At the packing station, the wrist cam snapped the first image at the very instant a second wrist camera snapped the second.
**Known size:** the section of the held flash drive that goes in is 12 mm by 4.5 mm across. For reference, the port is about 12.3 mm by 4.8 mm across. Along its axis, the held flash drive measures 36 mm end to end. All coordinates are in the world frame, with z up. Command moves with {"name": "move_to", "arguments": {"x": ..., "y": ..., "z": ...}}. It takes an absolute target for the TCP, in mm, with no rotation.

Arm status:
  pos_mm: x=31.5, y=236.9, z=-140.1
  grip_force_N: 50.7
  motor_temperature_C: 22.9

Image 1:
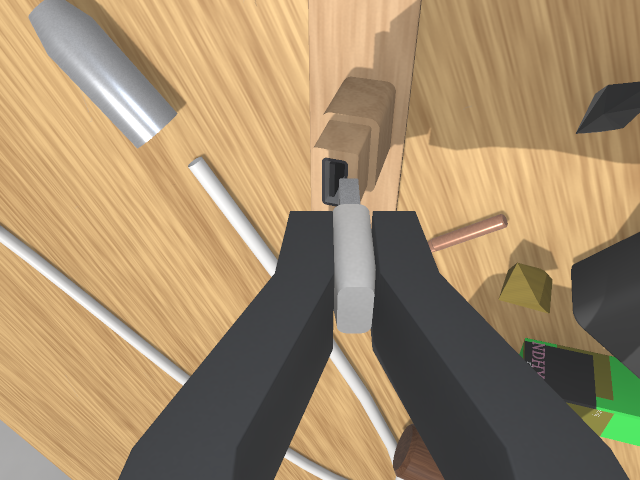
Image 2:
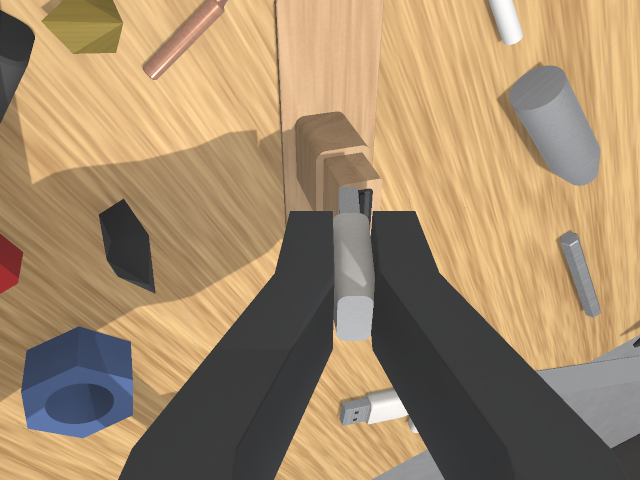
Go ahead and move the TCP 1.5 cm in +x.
{"name": "move_to", "arguments": {"x": 46.5, "y": 236.9, "z": -140.1}}
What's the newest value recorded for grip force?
50.7 N
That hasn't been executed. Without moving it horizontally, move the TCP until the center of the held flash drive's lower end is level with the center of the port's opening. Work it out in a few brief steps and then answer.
Now at x=31.5, y=236.9, z=-140.1
Move by x=0.0, y=0.0, z=-0.9
x: 31.5 + 0.0 = 31.5
y: 236.9 + 0.0 = 236.9
z: -140.1 - 0.9 = -141.0
So: {"name": "move_to", "arguments": {"x": 31.5, "y": 236.9, "z": -141.0}}
